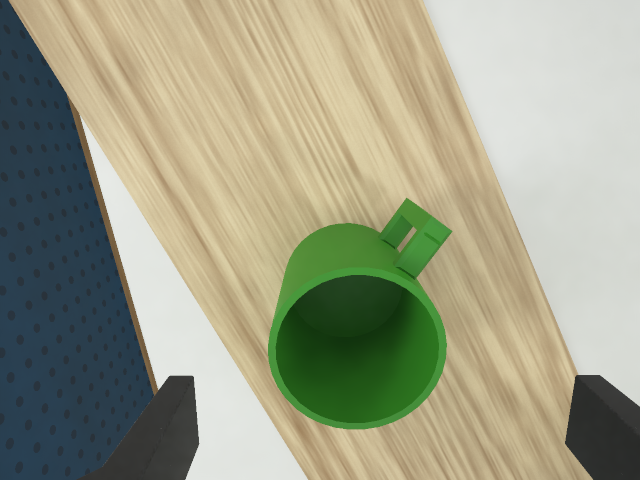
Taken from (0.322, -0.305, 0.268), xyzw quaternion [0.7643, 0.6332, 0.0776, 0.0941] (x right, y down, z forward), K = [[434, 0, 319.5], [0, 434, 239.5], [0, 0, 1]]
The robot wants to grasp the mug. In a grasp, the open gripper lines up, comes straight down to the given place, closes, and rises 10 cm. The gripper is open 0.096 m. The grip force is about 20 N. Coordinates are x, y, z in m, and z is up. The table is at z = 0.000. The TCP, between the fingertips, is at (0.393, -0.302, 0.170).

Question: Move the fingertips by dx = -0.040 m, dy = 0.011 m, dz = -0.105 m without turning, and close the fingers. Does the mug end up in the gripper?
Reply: No.

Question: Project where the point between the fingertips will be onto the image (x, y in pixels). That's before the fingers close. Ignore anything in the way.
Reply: (362, 193)

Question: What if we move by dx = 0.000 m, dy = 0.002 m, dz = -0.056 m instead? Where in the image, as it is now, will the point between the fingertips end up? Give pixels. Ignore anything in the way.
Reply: (367, 318)

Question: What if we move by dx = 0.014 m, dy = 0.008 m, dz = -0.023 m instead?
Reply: (403, 398)
